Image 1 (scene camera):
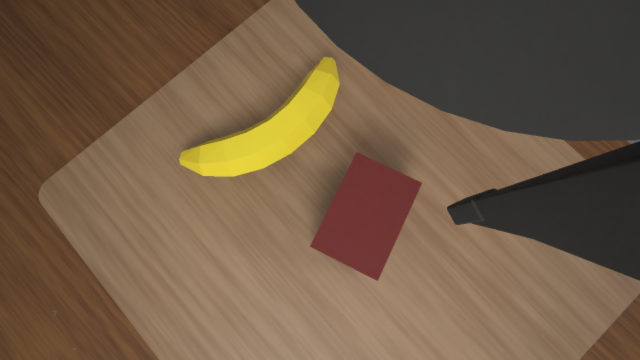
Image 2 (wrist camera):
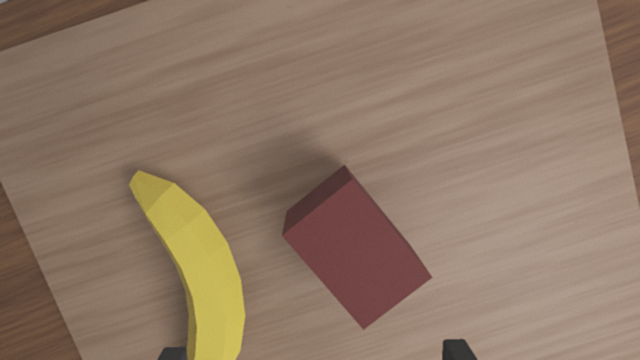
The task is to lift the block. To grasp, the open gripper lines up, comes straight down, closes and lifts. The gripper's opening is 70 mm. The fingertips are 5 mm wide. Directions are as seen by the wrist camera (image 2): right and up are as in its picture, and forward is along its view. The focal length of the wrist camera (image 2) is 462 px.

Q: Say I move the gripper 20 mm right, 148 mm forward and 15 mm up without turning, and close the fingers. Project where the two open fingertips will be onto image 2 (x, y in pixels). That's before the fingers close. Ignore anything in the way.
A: [293, 236] and [410, 233]

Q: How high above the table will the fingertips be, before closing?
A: 15 mm

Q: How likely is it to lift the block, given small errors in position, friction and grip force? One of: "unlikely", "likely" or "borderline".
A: likely

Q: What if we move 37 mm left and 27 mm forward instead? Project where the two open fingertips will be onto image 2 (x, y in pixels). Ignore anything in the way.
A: [101, 327] and [311, 321]
